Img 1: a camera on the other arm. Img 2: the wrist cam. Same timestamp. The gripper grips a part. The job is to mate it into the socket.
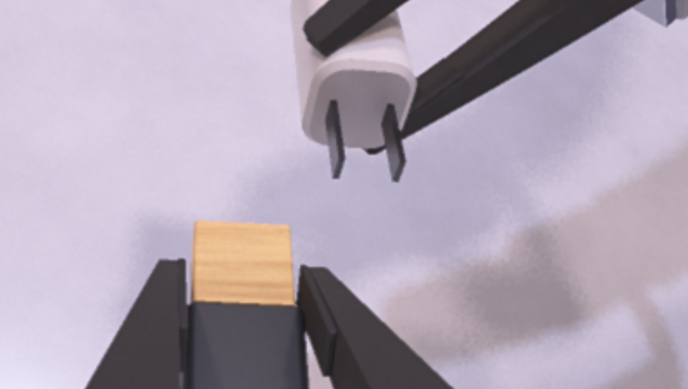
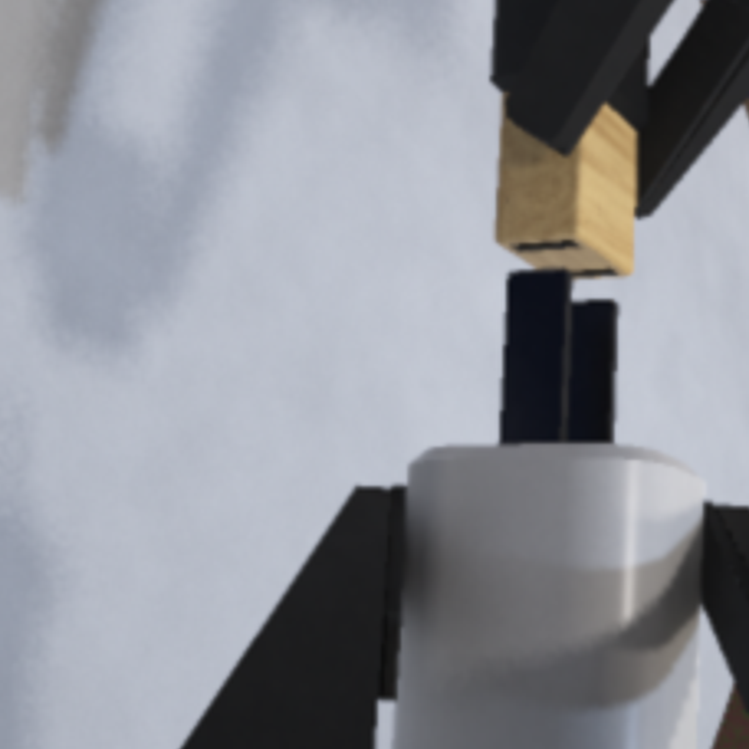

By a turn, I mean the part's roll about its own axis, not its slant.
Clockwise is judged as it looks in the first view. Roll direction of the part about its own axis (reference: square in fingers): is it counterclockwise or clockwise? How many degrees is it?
28.9 degrees clockwise
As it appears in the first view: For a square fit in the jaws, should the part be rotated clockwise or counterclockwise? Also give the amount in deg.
28.9 degrees counterclockwise
